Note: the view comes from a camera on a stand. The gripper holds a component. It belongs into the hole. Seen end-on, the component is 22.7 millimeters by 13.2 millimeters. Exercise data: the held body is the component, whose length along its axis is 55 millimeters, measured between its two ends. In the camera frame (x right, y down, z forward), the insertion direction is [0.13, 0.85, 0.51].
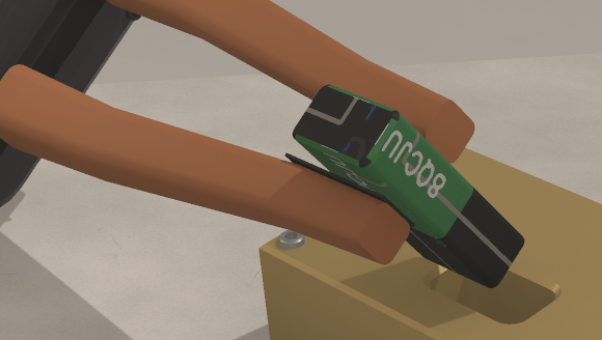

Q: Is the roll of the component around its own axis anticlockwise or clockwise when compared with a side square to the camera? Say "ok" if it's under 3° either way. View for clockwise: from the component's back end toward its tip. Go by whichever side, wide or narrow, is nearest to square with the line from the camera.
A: anticlockwise
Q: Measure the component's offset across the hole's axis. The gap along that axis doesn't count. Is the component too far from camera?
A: Yes
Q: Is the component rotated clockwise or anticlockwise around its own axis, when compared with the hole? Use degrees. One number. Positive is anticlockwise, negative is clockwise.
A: -1
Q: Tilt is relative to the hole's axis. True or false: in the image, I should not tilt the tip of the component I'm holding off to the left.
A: False
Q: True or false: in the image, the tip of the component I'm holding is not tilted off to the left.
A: True
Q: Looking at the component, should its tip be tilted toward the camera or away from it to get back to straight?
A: toward
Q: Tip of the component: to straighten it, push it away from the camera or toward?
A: Toward
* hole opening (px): [491, 285]
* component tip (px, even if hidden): [474, 249]
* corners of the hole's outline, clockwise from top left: [422, 280], [472, 248], [561, 290], [512, 324]
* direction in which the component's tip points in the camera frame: [0.58, 0.48, 0.66]
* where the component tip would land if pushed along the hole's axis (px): [476, 277]
